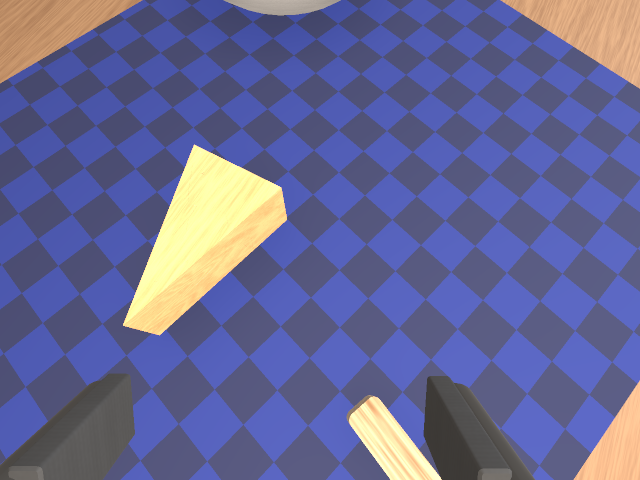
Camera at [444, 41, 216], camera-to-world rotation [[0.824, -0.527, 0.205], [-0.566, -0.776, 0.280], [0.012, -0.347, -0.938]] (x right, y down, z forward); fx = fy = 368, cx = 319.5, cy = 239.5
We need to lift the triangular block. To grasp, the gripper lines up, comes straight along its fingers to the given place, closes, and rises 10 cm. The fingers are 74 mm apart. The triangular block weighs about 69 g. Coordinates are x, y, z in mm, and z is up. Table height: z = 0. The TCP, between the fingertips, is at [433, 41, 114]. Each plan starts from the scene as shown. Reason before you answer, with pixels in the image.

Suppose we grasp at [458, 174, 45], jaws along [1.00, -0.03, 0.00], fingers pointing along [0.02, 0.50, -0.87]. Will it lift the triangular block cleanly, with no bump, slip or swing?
Open fingertips: [134, 179] and [257, 117]
Their height above the table: 45 mm
Way in: clear.
The fingers overlap it by 1 mm from their tips.
They meet a corner or a slope.
That's too steep for friction to hold.
Answer: No

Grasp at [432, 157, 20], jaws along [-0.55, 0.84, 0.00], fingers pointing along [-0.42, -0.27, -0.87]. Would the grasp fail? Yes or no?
Open fingertips: [131, 192] and [244, 236]
Their height above the table: 20 mm
Way in: a finger hits the triangular block at [263, 189].
Answer: Yes

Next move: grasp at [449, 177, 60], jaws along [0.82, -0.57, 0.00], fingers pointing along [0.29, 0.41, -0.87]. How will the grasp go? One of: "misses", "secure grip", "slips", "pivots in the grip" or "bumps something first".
Open fingertips: [96, 133] and [244, 135]
Their height above the table: 60 mm
Way in: clear.
Between the pads: nothing. They close 16 mm short of it.
Answer: misses
